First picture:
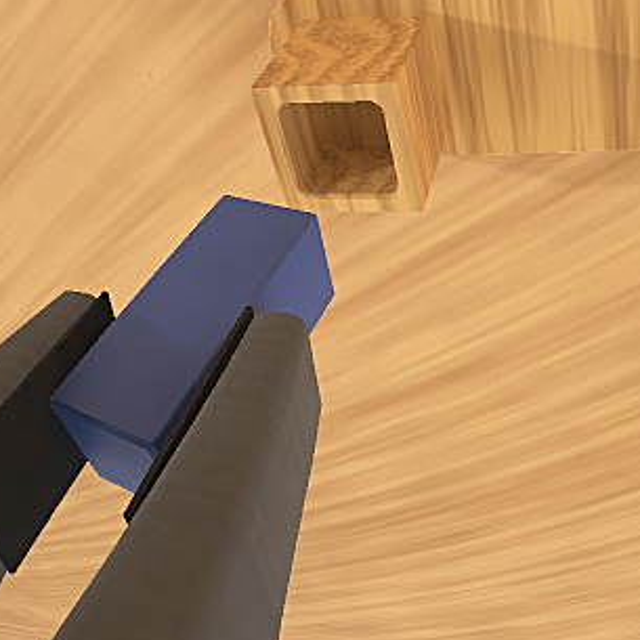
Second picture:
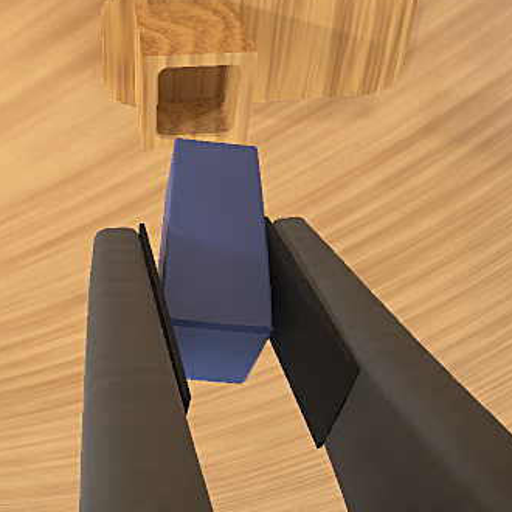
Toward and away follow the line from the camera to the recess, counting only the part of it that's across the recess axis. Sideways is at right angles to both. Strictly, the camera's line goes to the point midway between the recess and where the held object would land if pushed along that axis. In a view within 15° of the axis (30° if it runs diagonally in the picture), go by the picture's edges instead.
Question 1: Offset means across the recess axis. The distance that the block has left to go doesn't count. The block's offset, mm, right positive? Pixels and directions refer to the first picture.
-1.5 mm
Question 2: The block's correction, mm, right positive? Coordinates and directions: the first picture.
1.5 mm
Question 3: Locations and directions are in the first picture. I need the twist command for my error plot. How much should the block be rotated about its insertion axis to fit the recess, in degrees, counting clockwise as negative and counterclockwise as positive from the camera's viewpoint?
4.5°
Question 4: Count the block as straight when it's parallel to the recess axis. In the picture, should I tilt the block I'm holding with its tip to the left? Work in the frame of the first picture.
Yes
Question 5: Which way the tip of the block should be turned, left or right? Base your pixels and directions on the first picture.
It should be turned to the left.
